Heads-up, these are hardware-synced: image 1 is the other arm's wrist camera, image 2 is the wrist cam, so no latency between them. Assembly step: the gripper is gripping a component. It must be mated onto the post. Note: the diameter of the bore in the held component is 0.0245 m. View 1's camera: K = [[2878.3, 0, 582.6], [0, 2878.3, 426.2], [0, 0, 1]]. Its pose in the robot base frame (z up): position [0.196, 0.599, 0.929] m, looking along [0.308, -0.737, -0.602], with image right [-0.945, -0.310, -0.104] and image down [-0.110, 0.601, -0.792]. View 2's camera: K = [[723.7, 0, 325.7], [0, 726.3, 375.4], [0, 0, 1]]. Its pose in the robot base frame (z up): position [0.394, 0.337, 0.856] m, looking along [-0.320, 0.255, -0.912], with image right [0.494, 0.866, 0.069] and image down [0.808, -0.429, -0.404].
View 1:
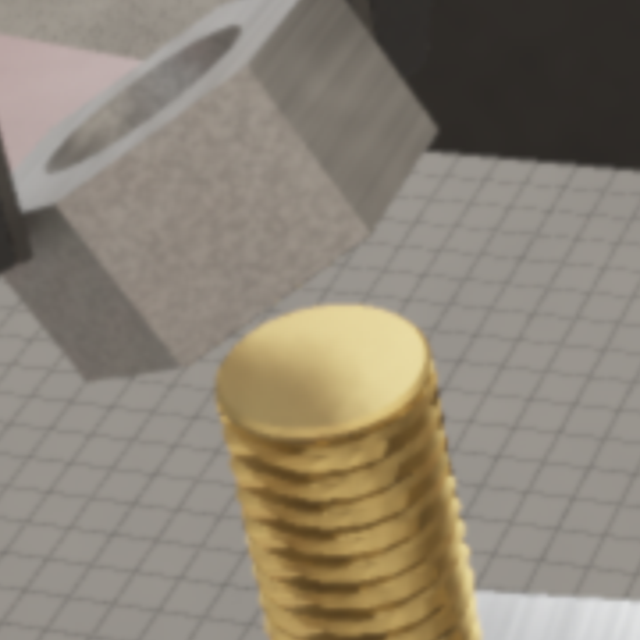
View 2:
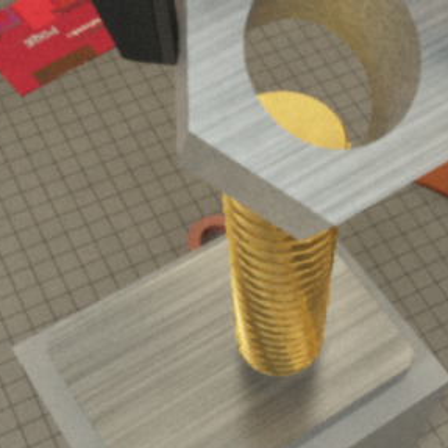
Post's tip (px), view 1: (322, 365)
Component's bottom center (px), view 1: (263, 257)
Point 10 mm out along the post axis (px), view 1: (306, 287)
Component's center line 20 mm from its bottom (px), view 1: (145, 101)
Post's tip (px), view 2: (284, 138)
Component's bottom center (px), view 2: (298, 99)
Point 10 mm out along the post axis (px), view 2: (285, 95)
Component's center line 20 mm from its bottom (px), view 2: (334, 55)
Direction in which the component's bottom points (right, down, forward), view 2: [-0.27, -0.08, 0.96]
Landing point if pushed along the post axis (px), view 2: (296, 155)
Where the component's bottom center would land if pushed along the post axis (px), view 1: (284, 361)
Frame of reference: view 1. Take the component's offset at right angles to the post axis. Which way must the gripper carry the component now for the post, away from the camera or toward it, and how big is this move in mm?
Toward the camera, 2.1 mm.
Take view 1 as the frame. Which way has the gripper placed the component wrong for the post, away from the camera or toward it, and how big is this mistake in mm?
Away from the camera, 2.1 mm.
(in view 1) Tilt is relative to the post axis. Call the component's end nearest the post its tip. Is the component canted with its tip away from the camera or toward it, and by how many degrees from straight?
Tip toward the camera, 18°
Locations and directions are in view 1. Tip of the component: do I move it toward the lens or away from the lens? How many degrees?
Away from the lens, 18°
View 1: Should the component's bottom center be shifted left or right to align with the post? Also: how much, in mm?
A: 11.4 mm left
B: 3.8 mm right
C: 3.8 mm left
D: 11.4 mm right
B
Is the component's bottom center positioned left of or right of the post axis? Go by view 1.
Left
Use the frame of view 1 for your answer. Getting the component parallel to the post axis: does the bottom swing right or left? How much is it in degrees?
Left, 25°
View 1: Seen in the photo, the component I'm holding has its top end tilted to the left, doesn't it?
Yes
